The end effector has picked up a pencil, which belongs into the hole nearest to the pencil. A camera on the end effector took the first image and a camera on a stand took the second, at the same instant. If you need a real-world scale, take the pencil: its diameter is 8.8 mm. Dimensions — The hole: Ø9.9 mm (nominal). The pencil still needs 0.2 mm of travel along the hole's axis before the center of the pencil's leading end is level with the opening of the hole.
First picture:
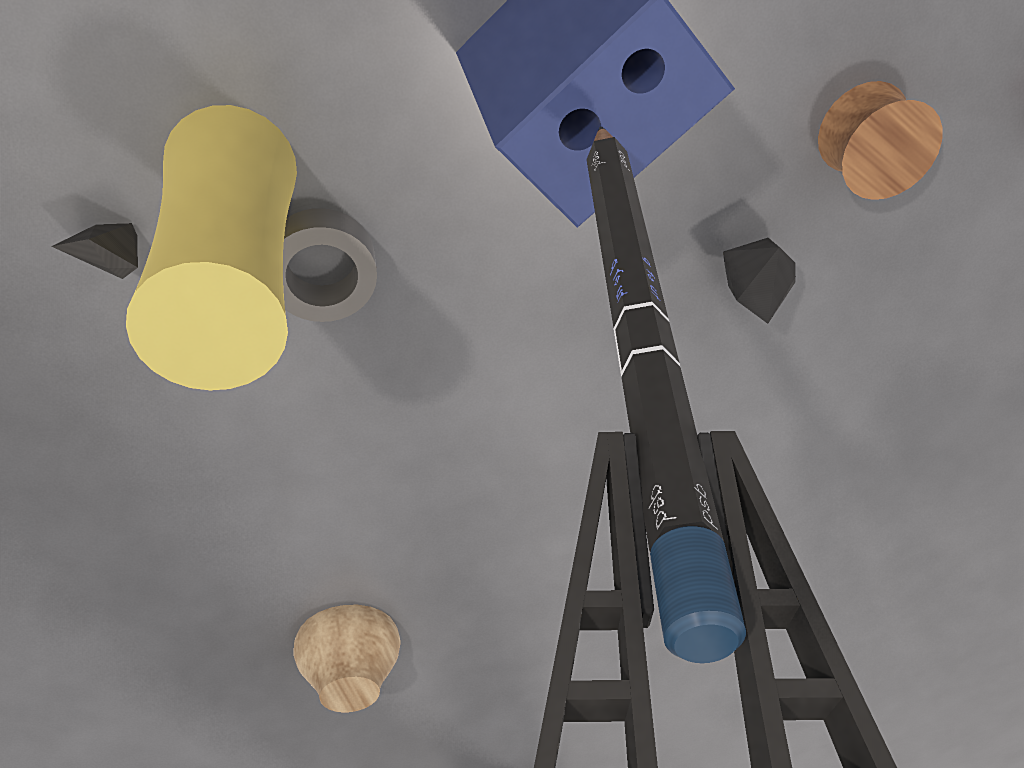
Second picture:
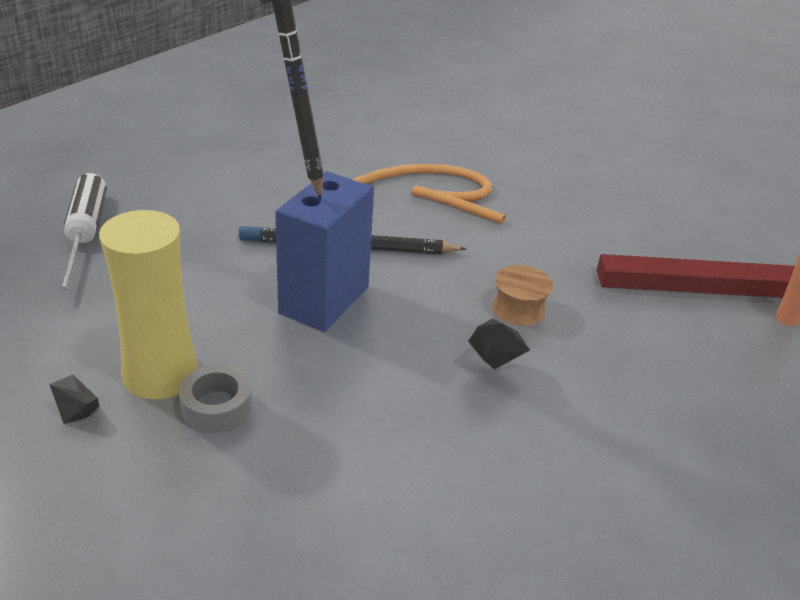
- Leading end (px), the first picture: (601, 128)
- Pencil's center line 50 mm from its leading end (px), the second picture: (303, 112)
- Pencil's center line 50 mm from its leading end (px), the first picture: (623, 235)
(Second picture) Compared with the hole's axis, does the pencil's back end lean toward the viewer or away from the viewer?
Toward
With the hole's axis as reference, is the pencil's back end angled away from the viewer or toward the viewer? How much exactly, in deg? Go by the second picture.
Toward, 3.2 degrees
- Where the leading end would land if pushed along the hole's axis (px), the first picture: (600, 127)
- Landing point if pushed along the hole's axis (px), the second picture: (320, 199)
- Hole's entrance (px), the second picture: (311, 201)
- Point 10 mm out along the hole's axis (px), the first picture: (590, 147)
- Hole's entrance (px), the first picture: (579, 129)
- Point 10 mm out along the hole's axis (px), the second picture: (311, 184)
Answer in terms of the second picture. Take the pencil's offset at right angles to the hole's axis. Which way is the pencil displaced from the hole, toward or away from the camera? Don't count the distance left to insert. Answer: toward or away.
away
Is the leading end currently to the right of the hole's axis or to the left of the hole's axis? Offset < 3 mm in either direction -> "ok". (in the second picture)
Right
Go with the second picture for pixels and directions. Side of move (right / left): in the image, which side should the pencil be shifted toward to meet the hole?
Left
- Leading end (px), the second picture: (320, 199)
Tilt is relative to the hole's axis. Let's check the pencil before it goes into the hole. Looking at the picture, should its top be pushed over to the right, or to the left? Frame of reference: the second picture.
Right
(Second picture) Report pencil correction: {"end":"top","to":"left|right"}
{"end":"top","to":"right"}
